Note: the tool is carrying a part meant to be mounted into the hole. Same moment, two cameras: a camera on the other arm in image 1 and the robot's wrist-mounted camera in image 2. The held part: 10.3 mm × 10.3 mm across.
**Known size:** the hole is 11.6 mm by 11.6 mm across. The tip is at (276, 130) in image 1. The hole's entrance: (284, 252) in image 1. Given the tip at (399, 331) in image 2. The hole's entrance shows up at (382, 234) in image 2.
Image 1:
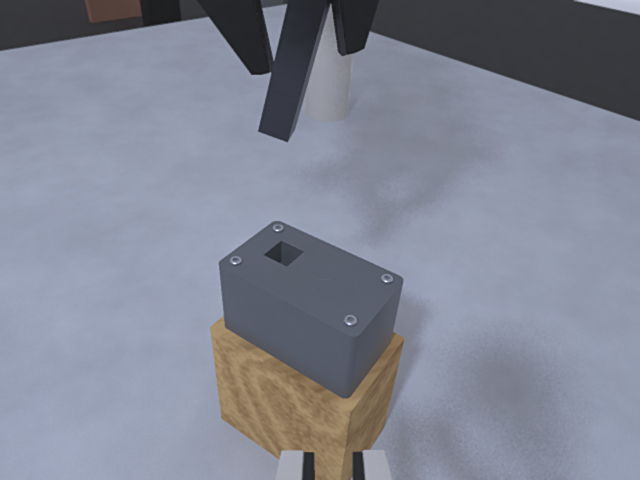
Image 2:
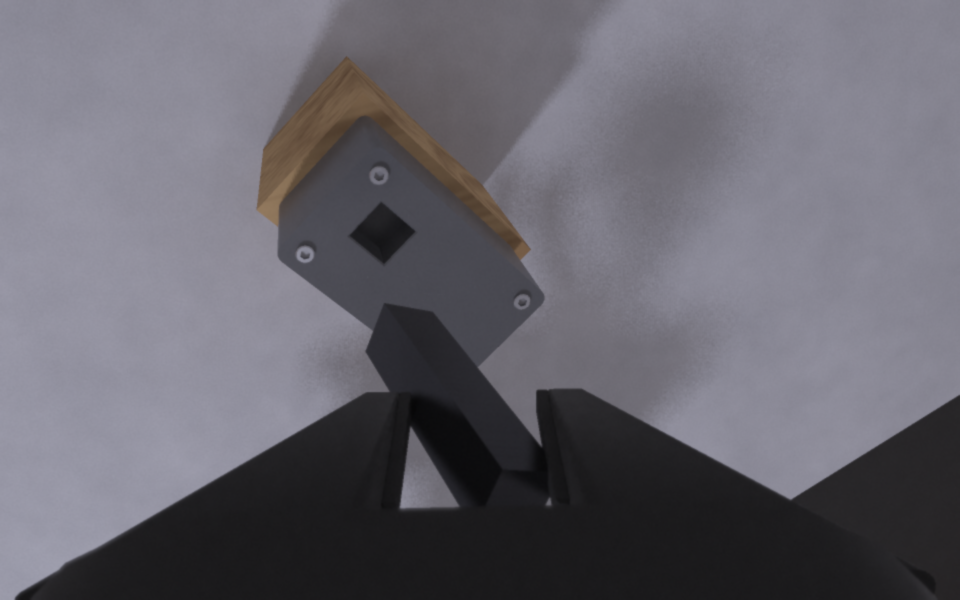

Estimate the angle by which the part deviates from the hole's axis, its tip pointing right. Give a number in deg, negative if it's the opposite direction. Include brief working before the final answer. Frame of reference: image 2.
Tip at (399, 331)
30 mm back along its center line: (465, 425)
If it were straight, that would be at (424, 421)
The difference has a component of 38.7 px right
At about 6.48 px/mm, that's 38.7 / 6.48 = 6.0 mm
Its tail end leans asin(6.0 / 30) = 12° that way, so its tip points left
=> -12
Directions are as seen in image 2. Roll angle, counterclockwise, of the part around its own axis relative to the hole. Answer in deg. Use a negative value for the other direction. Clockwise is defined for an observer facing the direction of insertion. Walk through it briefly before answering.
Across its tip, its midline runs from (389, 354) to (408, 307)
Matched to the hole, that would run from (381, 351) to (417, 310)
So it's rolled about 23° counterclockwise
=> 23
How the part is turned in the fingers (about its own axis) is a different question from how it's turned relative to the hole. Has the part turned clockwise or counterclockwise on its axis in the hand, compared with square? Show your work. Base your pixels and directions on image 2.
Across its tip, its midline runs from (389, 354) to (408, 307)
Square in the fingers, that would run from (401, 354) to (397, 307)
So it's rolled about 25° clockwise
=> Clockwise
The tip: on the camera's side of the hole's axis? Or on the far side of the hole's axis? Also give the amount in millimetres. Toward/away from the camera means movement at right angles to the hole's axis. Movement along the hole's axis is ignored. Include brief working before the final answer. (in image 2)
Image 2: tip at (399, 331), hole at (382, 234)
Image 1: tip at (276, 130), hole at (284, 252)
Let g be the gap along the axis, d the offset away from image 2's camera, and s the offset to the right in image 2
s ≈ -2.5 mm
In image 2 it looks 18.2 mm out along the axis: 0.36 g + 0.93 d + 0.02 s = 18.2
In image 1 it looks 40.7 mm out along the axis: 0.77 g - 0.59 d + 0.22 s = 40.7
Solving: g = 52.9 mm, d = -0.9 mm
=> Camera's side, 0.9 mm
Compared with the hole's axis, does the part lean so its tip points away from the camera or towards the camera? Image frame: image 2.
Towards
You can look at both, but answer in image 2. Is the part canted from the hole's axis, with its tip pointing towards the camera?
Yes
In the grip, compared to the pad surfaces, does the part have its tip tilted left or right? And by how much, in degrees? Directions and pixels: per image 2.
Left, 24 degrees
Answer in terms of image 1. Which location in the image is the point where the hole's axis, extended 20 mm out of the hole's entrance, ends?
(284, 211)
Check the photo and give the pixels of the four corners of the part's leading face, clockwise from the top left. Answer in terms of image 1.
(266, 119), (295, 129), (287, 142), (257, 131)
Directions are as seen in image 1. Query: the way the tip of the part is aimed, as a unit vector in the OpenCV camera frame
[-0.28, 0.74, 0.61]
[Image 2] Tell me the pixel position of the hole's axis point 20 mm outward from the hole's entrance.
(392, 265)
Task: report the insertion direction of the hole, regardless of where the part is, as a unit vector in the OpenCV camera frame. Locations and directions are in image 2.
[-0.22, -0.42, 0.88]
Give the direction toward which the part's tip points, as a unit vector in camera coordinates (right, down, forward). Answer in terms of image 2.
[-0.43, -0.46, 0.78]
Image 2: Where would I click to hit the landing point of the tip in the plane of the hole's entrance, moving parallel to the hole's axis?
(372, 233)
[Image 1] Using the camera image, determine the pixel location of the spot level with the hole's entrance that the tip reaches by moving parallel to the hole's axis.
(277, 252)
